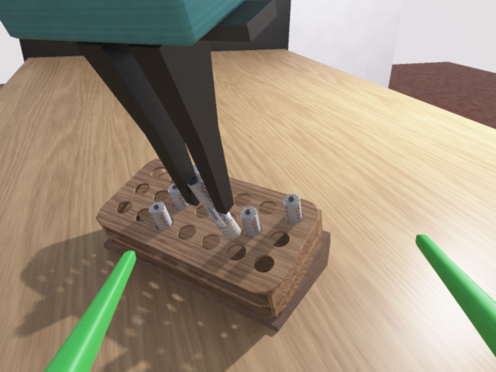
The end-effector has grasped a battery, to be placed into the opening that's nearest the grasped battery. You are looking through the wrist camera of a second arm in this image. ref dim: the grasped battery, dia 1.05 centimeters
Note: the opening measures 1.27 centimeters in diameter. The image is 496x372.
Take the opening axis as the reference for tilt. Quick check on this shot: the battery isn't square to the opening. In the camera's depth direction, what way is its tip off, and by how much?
Toward the camera, 15.5°

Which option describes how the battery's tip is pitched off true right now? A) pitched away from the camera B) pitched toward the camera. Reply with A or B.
B

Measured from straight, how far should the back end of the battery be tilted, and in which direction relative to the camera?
15.5°, toward the camera

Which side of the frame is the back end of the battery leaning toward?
Left

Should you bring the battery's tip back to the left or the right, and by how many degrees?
The left, 14.5°

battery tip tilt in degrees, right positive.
14.5

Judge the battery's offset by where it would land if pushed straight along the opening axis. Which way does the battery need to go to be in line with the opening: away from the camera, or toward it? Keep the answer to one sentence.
It needs to go toward the camera.

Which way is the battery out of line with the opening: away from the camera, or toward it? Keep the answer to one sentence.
It is out of line away from the camera.

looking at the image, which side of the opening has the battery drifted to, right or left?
right
